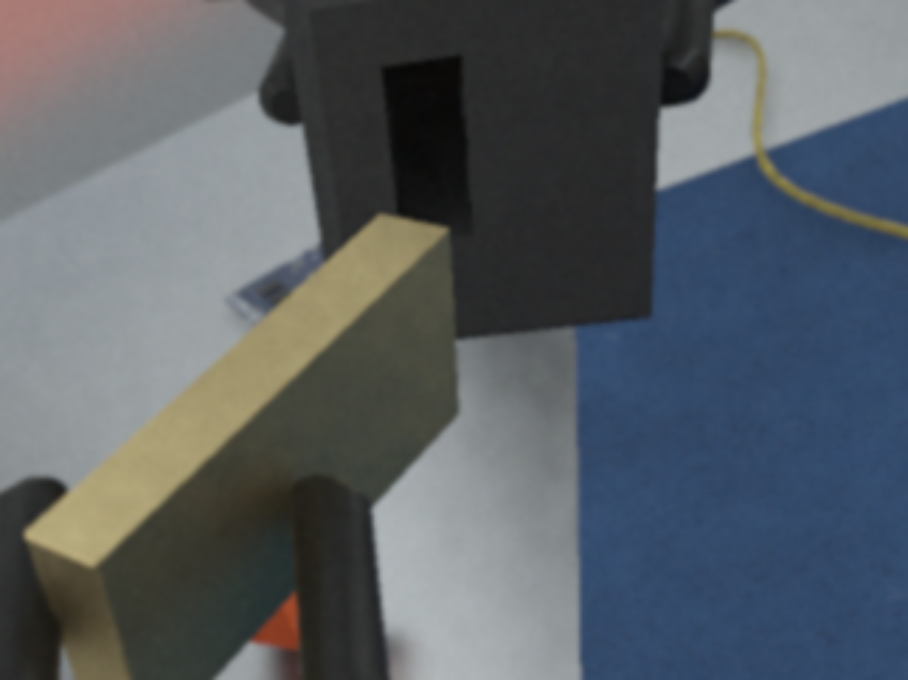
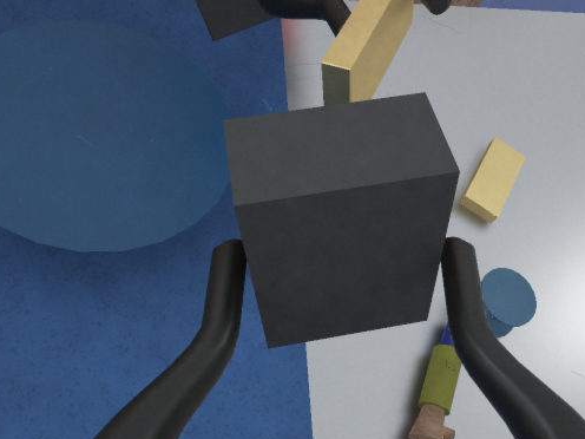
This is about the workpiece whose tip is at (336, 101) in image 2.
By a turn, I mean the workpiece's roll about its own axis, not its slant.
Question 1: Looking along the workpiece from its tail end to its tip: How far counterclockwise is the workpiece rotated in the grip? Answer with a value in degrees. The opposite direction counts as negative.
13
